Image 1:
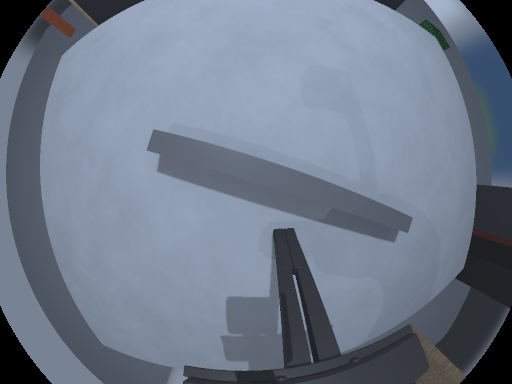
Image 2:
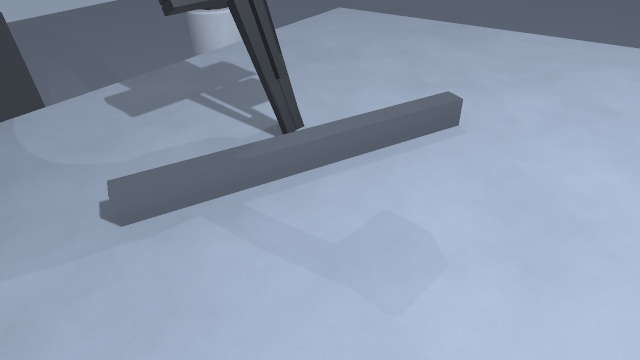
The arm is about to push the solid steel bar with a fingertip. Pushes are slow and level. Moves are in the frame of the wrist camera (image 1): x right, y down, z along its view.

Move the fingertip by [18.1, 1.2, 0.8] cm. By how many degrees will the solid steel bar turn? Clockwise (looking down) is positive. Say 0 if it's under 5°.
0

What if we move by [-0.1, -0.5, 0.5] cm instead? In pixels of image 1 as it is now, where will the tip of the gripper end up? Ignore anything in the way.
[280, 224]

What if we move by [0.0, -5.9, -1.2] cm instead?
[286, 156]
